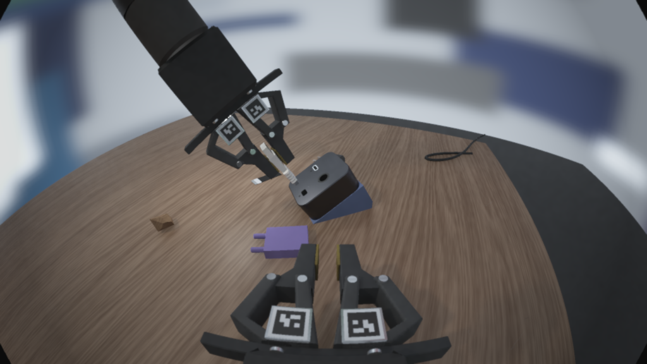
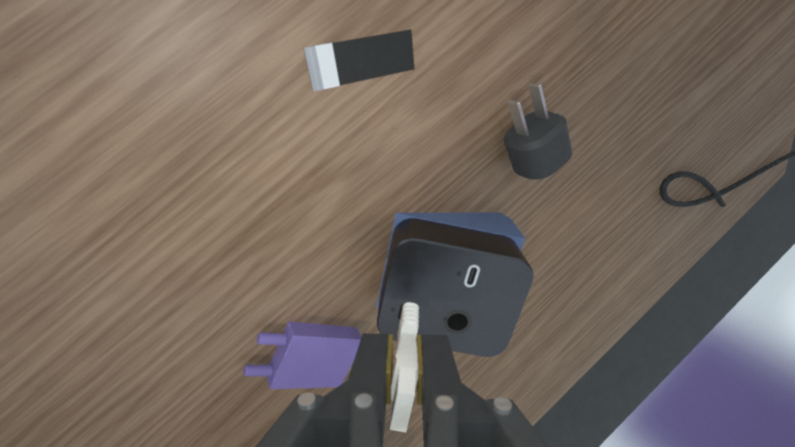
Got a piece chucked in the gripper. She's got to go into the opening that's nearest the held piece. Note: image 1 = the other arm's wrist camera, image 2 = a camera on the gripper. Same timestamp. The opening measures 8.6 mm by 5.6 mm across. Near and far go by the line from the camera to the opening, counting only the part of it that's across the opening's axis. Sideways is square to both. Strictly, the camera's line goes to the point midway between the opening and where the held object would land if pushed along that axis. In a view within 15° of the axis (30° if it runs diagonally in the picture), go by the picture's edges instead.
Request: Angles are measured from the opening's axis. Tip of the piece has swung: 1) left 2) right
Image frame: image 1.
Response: 2
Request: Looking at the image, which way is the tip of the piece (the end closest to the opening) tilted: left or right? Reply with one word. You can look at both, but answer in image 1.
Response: right
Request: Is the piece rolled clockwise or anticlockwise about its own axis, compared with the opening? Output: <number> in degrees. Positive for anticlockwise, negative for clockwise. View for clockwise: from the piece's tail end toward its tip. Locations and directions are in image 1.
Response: 2
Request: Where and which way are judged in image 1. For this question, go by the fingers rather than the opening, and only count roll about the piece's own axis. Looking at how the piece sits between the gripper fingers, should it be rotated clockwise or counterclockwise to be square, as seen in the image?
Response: Counterclockwise
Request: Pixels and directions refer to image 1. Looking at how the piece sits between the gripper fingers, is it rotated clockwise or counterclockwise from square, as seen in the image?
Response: Clockwise
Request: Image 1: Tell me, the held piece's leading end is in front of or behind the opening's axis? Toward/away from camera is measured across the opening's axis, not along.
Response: behind
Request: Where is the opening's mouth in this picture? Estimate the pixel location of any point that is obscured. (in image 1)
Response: (304, 192)
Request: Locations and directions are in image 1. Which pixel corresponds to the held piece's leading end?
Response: (296, 182)
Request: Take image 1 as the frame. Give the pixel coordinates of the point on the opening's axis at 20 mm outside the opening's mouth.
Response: (292, 179)
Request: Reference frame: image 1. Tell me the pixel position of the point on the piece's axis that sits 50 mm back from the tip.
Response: (263, 146)
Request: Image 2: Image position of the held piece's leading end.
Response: (408, 311)
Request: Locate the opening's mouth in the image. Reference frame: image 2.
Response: (405, 312)
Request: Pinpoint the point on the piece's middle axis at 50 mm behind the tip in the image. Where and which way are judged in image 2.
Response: (402, 411)
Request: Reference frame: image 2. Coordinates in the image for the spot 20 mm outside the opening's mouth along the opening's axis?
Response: (405, 342)
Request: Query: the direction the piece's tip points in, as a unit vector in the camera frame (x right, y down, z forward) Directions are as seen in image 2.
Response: [0.07, -0.36, 0.93]
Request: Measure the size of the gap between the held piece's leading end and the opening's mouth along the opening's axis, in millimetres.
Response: 9.7 mm
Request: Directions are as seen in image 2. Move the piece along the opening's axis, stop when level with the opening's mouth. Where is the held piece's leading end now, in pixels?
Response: (408, 298)
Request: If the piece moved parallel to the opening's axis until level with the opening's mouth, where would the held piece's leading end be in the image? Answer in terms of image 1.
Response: (302, 189)
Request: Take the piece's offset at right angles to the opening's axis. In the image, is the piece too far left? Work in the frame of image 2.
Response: No
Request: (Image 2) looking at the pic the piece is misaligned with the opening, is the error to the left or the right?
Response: to the right
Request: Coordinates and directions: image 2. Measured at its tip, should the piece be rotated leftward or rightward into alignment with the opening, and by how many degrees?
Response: Leftward, 2°
